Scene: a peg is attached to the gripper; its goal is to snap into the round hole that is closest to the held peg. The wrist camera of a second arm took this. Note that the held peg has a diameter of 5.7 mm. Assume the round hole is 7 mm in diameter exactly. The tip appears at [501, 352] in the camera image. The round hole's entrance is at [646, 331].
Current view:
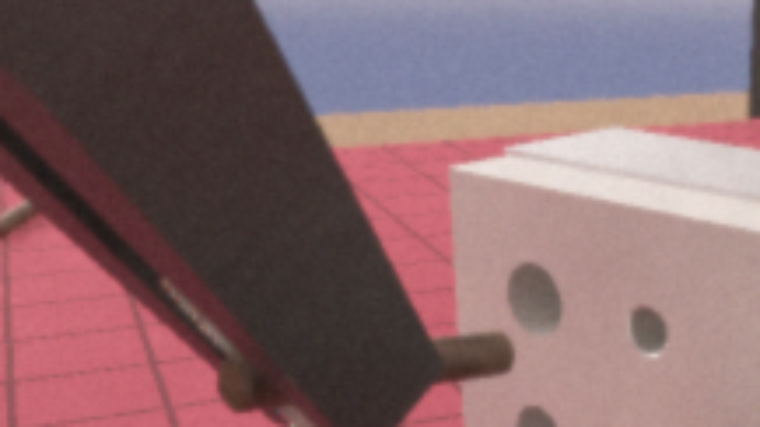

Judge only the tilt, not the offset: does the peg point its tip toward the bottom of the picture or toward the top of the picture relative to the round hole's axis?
down

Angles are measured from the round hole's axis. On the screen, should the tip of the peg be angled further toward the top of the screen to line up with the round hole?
Yes

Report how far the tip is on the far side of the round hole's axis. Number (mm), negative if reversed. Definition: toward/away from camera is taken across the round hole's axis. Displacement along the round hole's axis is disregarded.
-2.1

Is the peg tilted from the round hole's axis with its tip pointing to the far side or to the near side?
far side

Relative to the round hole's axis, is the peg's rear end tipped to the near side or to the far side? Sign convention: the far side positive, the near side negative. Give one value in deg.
-5

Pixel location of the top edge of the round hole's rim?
[638, 308]

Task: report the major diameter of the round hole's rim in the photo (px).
48

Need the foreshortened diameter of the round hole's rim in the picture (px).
35

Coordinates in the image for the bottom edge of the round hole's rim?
[655, 353]

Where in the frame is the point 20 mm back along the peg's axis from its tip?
[377, 368]

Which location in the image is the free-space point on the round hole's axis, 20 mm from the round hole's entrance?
[551, 367]

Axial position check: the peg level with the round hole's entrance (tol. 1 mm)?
no

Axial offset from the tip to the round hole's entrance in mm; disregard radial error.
29.0 mm

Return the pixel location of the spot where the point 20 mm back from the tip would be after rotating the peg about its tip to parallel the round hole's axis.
[375, 397]

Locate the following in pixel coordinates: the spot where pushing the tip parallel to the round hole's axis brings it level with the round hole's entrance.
[647, 301]

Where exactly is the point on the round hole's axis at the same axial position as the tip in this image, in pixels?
[503, 386]
